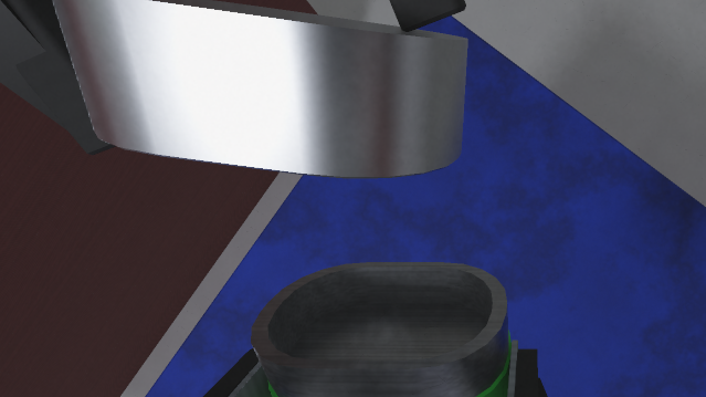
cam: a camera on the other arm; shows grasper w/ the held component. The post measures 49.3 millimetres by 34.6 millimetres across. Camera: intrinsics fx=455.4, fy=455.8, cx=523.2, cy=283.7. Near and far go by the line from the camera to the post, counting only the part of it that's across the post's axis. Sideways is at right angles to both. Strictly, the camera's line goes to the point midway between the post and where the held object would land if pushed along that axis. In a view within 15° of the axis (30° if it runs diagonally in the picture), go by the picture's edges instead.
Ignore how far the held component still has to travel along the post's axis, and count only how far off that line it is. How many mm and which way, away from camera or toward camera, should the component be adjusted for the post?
7.4 mm toward the camera.
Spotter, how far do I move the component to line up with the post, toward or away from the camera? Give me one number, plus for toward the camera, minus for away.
+7.4 mm
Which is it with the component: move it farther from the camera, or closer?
Move it closer to the camera, 7.4 mm.
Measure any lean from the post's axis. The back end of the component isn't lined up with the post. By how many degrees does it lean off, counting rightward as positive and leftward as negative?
+9°
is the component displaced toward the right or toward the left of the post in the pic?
toward the left
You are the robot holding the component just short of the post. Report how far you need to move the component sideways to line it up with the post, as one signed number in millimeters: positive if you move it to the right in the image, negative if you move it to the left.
+6.8 mm
